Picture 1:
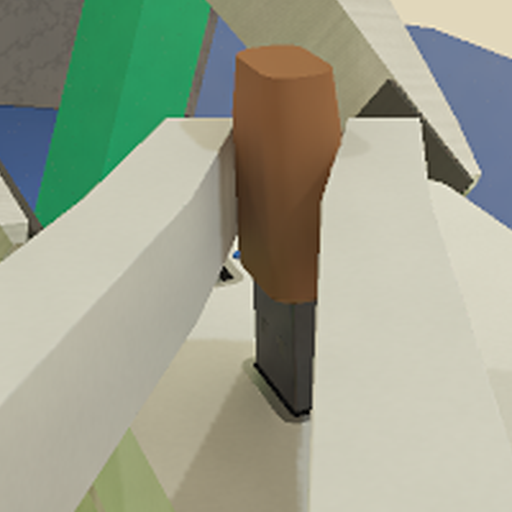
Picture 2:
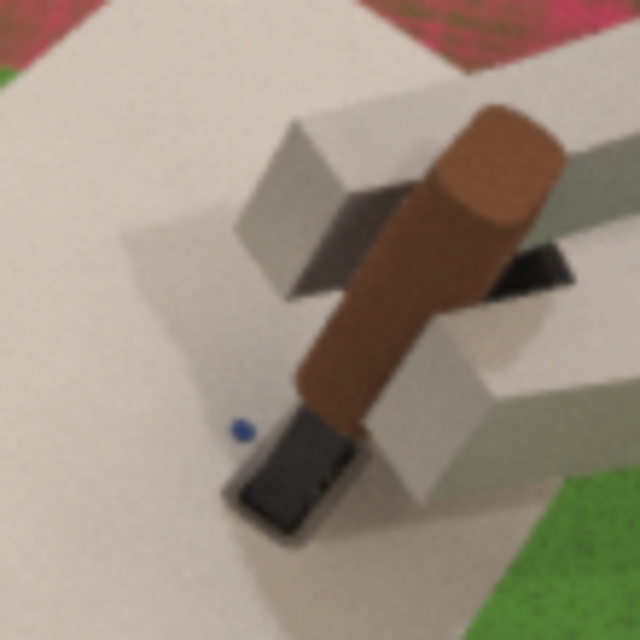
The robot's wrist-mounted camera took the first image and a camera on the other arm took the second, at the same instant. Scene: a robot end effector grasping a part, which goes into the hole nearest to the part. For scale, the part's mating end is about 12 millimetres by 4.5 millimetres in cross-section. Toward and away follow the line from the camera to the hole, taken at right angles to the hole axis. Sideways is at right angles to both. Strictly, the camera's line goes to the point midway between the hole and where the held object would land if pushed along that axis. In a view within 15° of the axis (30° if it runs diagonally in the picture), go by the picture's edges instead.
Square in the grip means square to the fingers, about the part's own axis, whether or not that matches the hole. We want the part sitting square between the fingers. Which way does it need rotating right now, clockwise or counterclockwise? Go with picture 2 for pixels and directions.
It needs rotating clockwise, by 29°.
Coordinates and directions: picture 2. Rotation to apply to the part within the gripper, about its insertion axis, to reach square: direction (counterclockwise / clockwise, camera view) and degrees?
clockwise, 29°
